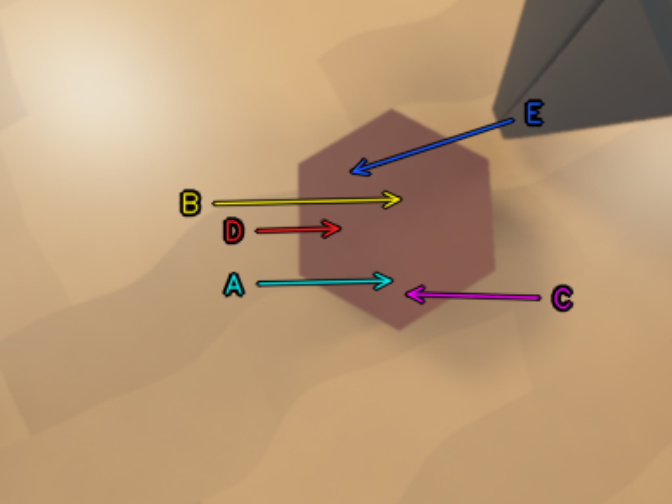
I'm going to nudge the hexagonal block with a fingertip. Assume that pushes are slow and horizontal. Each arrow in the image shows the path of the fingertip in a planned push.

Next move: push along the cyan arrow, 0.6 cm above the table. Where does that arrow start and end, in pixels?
From [258, 283] to [389, 280]

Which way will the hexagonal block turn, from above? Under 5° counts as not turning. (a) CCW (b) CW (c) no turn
a
